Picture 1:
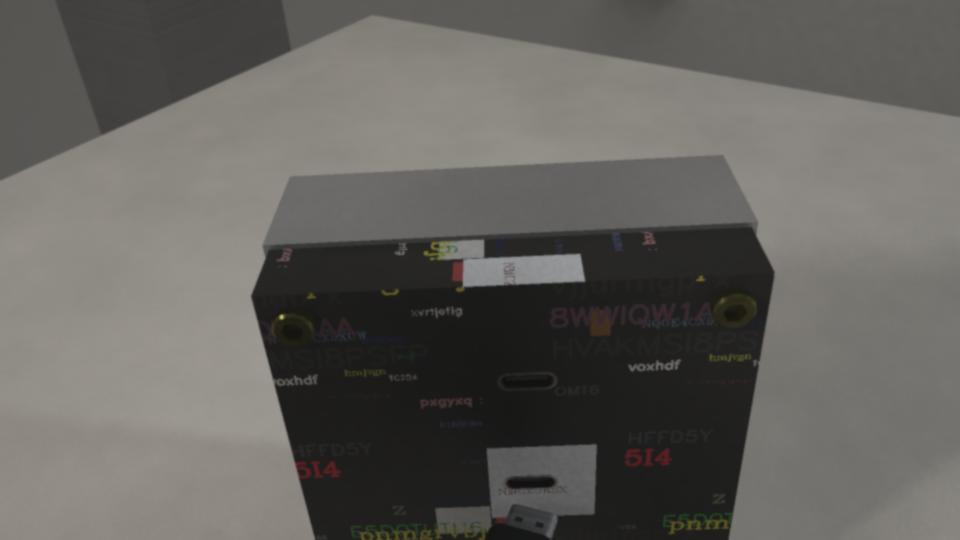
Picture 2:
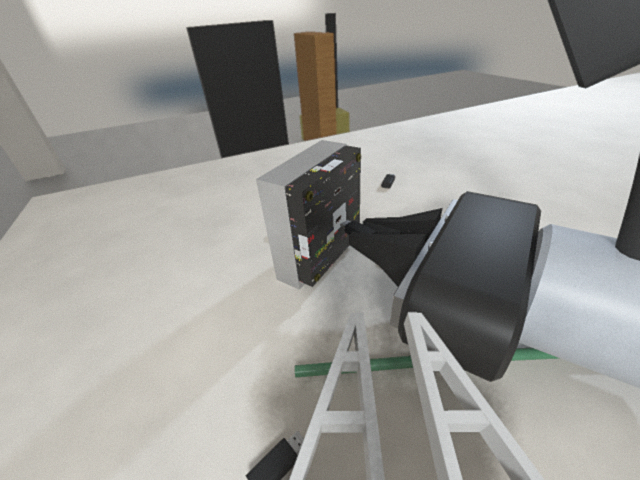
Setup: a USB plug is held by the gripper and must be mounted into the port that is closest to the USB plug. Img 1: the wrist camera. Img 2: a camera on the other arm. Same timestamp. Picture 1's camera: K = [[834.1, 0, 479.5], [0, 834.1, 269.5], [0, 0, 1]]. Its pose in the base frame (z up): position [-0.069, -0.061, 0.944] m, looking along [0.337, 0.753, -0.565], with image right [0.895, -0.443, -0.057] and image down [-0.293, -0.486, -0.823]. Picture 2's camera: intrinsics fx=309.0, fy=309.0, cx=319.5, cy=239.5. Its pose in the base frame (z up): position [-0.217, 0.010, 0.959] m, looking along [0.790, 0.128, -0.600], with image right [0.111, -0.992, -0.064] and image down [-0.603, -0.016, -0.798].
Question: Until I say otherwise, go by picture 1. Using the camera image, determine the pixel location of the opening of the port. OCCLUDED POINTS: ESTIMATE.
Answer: x=530, y=482
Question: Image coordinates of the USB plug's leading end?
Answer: x=534, y=512
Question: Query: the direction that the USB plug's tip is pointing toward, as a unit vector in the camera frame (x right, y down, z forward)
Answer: [0.33, -0.51, 0.79]
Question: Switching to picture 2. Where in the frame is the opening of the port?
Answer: x=338, y=218
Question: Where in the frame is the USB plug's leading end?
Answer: x=343, y=223
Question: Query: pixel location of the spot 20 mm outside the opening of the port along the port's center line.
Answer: x=362, y=225
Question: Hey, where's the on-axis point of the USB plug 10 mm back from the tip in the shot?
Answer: x=352, y=228
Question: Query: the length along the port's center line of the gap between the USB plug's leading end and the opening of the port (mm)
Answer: 4.2
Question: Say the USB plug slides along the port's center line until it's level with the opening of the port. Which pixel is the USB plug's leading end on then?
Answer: x=338, y=221
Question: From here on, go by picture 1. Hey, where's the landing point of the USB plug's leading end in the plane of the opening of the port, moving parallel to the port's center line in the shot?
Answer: x=533, y=492
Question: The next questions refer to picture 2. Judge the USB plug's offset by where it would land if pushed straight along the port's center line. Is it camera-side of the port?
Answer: No.
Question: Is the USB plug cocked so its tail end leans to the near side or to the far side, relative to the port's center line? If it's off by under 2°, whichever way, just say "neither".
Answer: Near side
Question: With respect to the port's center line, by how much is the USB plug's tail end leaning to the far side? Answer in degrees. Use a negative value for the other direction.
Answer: -17
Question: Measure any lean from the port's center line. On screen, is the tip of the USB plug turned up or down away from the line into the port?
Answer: up
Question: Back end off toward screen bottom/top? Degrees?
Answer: Toward screen bottom, 9°
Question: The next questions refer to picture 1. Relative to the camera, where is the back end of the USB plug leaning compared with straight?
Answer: Toward the camera
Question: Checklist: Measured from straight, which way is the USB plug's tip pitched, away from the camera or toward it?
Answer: The tip is pitched 3° away from the camera.
